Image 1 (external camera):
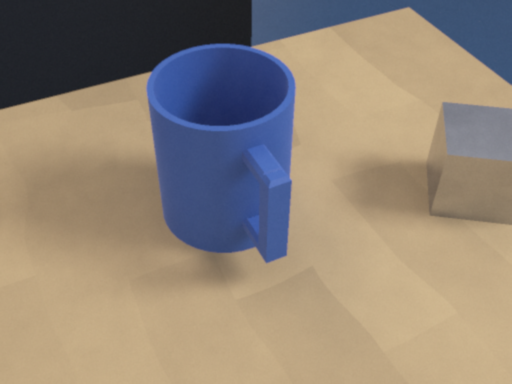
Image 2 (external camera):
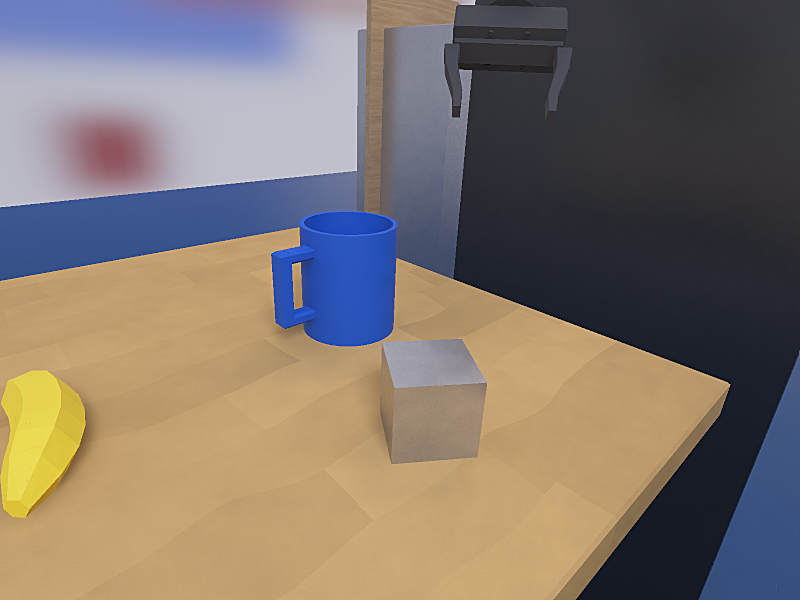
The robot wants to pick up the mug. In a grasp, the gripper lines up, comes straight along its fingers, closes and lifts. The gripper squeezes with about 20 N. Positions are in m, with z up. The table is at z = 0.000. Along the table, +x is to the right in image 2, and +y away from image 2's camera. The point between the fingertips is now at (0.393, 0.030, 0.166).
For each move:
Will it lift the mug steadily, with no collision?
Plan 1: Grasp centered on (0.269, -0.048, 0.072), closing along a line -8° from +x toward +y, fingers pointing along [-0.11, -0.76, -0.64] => Yes
